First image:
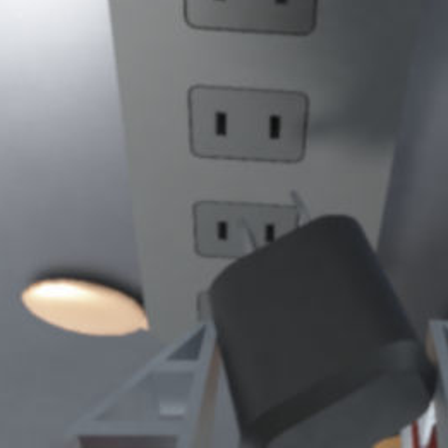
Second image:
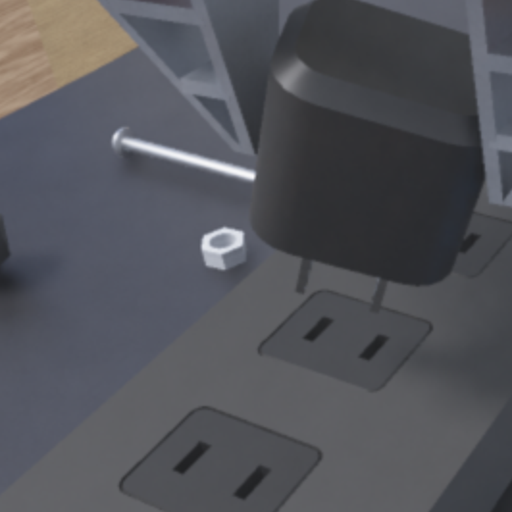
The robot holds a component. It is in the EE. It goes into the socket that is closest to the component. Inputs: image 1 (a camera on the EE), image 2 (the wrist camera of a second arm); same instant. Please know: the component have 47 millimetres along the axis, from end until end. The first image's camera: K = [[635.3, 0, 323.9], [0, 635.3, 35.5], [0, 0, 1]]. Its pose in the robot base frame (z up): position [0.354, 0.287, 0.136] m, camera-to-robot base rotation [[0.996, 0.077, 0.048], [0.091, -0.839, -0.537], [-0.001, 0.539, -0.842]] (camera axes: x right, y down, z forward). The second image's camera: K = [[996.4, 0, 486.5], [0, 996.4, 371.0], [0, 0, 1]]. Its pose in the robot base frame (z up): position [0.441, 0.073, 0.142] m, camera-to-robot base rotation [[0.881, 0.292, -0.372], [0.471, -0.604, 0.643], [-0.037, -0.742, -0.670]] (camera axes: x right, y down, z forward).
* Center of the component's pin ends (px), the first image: (270, 212)
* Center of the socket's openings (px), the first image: (248, 125)
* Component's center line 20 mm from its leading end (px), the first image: (299, 287)
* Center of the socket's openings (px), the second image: (345, 337)
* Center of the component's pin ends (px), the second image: (339, 291)
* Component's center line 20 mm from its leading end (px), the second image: (362, 204)
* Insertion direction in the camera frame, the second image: [0.04, 0.74, 0.67]
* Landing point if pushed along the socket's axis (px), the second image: (353, 373)
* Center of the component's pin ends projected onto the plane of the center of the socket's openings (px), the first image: (276, 152)
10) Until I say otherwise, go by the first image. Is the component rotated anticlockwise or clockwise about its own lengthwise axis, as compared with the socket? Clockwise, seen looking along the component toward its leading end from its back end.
Anticlockwise
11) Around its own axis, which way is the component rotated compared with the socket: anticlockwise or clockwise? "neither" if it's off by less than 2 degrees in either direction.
Anticlockwise
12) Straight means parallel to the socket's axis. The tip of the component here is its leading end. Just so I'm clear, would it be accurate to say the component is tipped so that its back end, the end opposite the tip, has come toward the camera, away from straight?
Yes
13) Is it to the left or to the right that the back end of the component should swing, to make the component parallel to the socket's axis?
Left
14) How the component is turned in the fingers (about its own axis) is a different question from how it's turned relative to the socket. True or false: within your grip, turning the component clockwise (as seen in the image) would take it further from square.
False
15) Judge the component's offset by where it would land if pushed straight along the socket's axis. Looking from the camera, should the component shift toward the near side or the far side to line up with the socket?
Near side
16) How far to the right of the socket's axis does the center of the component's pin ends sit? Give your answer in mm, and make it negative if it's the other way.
+7.5
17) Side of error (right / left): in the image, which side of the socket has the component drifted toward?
Right
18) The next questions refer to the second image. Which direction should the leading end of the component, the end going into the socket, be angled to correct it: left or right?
right
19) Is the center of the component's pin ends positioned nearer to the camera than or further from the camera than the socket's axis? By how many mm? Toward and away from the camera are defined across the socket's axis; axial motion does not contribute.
10.6 mm nearer
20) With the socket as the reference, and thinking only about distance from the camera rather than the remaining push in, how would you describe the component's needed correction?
Further from the camera
